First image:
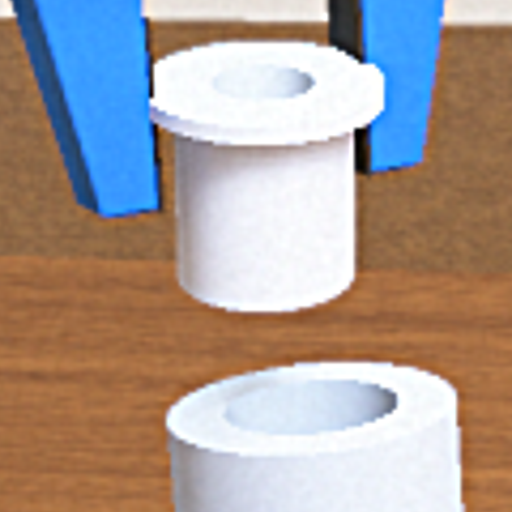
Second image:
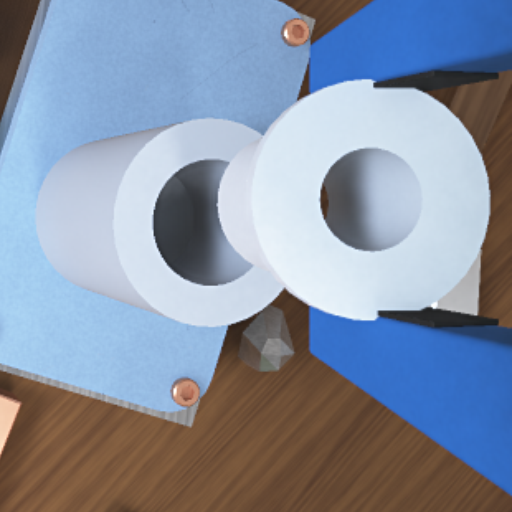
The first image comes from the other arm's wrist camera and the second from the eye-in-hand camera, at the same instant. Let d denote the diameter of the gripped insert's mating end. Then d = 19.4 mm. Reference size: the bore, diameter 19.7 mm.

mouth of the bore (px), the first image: (312, 406)
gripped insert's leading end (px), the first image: (266, 273)
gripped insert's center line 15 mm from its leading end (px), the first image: (264, 150)
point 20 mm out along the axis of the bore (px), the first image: (300, 236)
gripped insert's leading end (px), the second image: (287, 203)
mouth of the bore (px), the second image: (212, 222)
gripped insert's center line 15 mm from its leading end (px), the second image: (337, 201)
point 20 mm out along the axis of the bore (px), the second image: (284, 226)
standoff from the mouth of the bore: 15.6 mm
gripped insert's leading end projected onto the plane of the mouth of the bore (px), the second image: (231, 202)
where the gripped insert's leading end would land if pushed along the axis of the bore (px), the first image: (275, 404)
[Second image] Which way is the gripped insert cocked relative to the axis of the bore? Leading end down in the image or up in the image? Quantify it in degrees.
0.9 degrees down
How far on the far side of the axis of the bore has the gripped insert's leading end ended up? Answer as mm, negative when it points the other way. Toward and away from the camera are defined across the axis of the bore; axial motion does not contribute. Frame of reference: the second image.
3.2
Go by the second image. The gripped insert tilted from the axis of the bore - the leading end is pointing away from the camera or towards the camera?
away
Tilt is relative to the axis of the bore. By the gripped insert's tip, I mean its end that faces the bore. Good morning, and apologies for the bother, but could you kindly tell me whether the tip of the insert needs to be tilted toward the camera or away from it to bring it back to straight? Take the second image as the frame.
Toward
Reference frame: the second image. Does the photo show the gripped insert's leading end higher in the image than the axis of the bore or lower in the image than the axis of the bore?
higher
